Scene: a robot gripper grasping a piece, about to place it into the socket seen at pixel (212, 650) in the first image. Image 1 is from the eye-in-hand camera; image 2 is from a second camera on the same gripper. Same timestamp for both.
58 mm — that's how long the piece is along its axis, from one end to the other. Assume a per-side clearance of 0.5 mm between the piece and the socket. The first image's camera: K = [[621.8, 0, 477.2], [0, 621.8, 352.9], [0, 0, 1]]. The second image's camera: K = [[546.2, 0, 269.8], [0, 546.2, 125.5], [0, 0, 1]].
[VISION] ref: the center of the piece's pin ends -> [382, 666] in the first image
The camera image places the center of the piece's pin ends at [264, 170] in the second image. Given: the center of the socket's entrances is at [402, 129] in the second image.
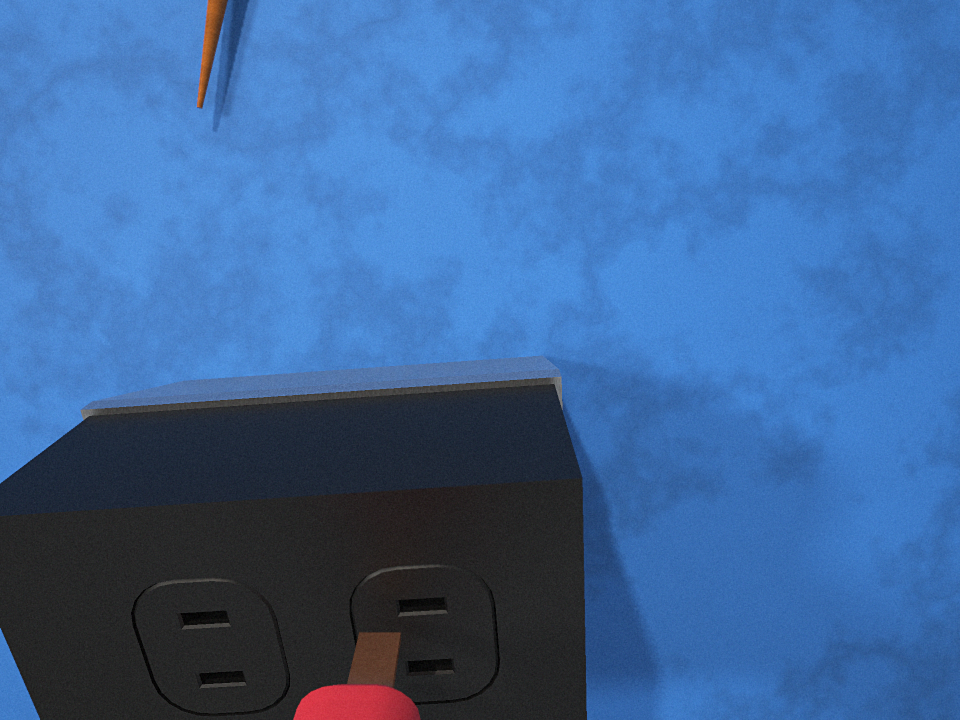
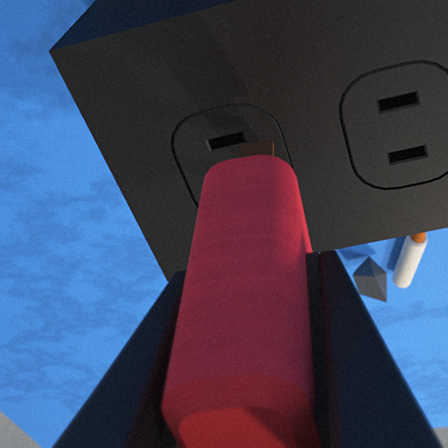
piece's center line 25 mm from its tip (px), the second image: [261, 261]
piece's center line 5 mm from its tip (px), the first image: [377, 693]
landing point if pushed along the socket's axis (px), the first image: [386, 643]
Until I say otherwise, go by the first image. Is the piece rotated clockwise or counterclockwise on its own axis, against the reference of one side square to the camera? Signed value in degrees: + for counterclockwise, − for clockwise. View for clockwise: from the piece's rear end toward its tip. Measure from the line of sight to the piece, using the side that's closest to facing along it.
+11
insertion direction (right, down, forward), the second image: [0.01, -0.51, 0.86]
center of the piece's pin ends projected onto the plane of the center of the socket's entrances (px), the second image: [264, 157]
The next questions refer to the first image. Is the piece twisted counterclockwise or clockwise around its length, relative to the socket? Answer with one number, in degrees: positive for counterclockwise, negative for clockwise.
-4
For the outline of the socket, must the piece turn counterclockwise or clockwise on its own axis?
counterclockwise
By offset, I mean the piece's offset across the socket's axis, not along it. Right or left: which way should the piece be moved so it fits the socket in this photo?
left
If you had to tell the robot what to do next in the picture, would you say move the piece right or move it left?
I'd say move it left.
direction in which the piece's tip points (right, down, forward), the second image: [0.01, -0.52, 0.85]
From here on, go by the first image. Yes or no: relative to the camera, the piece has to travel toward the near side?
No
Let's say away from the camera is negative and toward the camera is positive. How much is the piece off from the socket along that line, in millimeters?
+11 mm
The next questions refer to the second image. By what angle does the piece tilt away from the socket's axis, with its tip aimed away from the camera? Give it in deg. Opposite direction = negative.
-1
